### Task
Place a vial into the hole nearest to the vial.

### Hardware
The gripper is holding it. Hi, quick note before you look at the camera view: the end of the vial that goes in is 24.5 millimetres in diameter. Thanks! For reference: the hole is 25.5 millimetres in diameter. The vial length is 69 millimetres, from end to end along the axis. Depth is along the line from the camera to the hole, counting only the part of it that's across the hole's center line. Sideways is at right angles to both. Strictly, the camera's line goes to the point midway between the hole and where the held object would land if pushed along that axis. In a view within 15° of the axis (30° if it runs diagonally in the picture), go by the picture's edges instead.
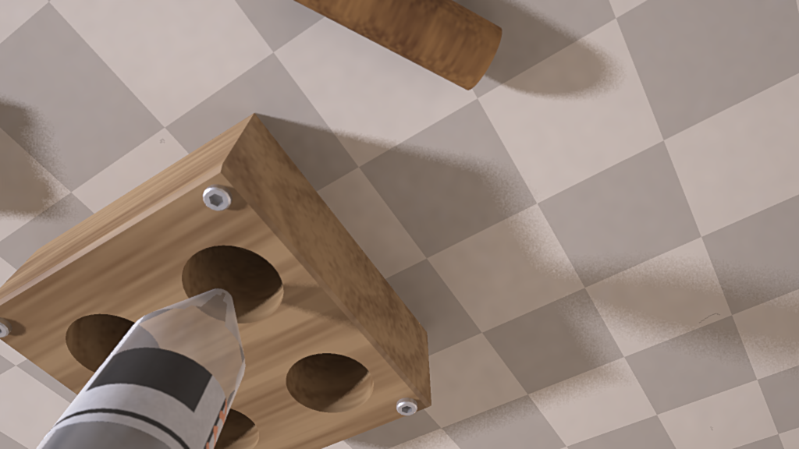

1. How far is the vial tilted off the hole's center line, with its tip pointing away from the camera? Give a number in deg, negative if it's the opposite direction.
6

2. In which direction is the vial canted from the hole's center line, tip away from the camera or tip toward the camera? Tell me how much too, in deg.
away, 6 degrees

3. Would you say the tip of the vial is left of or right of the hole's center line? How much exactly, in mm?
left, 1.7 mm

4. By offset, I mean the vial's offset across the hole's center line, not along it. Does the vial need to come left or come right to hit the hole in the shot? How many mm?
Right, 1.7 mm

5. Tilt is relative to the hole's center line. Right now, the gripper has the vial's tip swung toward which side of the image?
Right

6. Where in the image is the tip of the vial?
[219, 299]

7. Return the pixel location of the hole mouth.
[233, 286]

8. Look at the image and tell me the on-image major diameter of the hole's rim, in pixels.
103 px

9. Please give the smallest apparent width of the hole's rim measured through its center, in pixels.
75 px

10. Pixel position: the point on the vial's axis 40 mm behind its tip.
[146, 424]

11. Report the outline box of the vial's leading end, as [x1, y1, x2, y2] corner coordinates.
[207, 288, 232, 309]

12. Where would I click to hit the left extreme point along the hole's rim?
[183, 268]

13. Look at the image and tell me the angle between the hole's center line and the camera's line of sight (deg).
42 degrees

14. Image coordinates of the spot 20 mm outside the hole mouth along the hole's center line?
[209, 343]

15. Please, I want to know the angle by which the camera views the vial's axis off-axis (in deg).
38 degrees

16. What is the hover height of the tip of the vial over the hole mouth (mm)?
6.2 mm

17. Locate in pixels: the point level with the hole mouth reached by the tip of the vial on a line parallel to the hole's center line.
[226, 283]
